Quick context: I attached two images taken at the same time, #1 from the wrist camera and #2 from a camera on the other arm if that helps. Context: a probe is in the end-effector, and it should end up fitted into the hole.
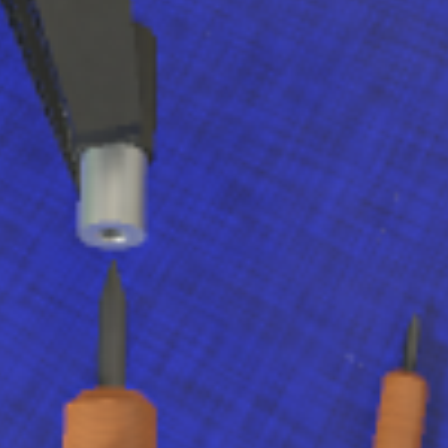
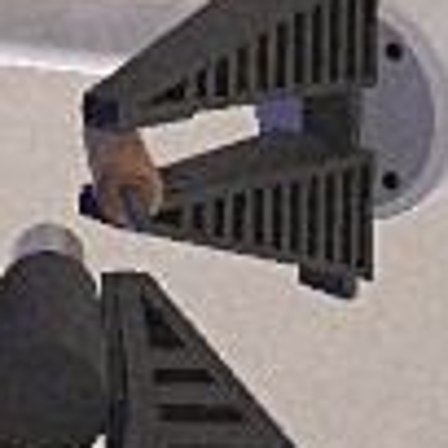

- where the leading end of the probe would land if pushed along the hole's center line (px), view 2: x=150, y=258
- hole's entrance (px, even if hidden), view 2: x=48, y=260

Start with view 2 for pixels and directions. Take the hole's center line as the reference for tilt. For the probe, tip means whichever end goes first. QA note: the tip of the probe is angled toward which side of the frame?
Right
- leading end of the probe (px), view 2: x=144, y=234

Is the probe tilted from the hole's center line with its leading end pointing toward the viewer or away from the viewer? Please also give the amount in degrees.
away, 1 degree
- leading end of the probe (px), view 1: x=113, y=260

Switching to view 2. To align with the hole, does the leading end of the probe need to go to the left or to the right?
left

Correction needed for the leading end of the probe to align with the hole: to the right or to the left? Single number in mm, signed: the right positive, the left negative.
-15.7
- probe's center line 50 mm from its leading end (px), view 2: x=115, y=149
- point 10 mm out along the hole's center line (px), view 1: x=109, y=291
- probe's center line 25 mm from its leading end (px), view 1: x=110, y=432
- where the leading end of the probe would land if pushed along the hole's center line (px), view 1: x=115, y=196
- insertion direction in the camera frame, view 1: [0.02, -0.88, 0.48]
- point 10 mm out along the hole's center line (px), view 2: x=48, y=236
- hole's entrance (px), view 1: x=111, y=235
